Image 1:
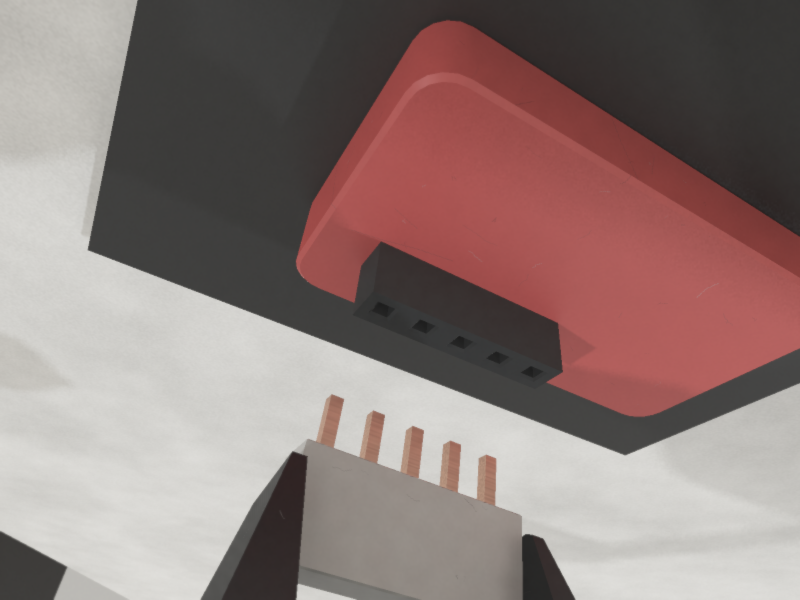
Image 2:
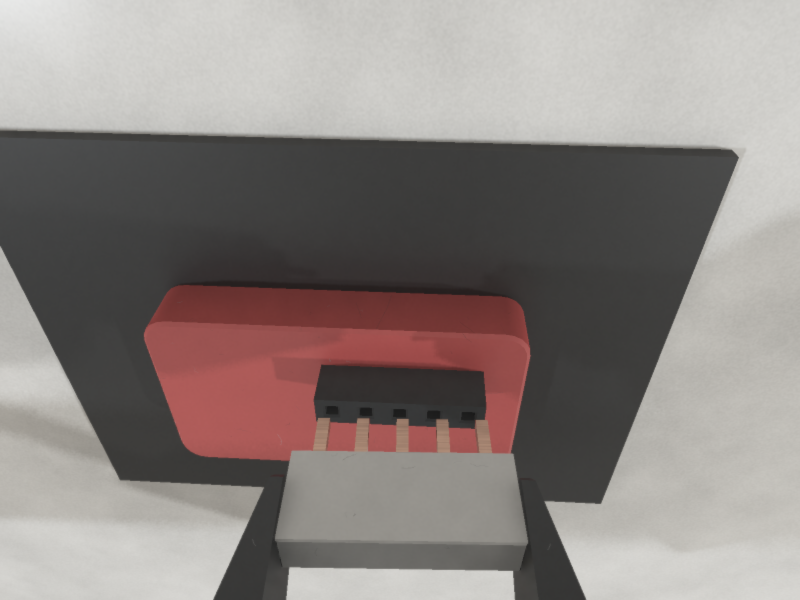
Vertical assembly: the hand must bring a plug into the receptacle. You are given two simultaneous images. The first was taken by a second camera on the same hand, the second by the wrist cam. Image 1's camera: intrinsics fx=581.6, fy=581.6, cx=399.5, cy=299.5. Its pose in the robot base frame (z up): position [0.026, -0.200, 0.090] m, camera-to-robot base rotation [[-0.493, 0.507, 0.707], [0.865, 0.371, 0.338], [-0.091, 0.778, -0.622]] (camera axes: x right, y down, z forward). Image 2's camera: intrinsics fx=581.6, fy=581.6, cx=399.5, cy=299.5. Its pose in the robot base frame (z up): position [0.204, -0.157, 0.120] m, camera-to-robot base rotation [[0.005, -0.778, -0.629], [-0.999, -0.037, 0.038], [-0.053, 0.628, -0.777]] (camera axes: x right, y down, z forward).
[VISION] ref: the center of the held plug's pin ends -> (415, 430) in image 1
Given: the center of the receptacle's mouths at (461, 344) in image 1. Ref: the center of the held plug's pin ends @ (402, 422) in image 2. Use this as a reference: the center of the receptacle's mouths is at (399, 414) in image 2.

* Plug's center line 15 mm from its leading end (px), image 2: (401, 486)
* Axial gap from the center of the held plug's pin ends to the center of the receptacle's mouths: 12.3 mm
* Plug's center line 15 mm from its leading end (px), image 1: (404, 513)
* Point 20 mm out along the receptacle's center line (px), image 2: (394, 490)
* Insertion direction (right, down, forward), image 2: [0.05, -0.63, 0.78]

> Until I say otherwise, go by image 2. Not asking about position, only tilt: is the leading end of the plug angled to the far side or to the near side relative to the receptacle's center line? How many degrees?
1 degree to the far side
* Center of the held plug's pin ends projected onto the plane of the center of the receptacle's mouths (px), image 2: (405, 378)

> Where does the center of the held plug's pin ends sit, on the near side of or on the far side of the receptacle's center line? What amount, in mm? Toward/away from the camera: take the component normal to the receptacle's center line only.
12.4 mm to the near side

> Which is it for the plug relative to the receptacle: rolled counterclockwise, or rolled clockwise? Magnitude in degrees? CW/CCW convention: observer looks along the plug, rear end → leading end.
0 degrees
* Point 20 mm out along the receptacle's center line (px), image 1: (458, 449)
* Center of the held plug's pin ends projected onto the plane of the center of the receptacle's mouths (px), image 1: (419, 371)

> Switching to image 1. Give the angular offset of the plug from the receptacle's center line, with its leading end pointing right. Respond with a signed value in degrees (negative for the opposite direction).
2

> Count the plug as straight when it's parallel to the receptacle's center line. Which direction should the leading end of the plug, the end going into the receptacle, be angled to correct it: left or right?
left
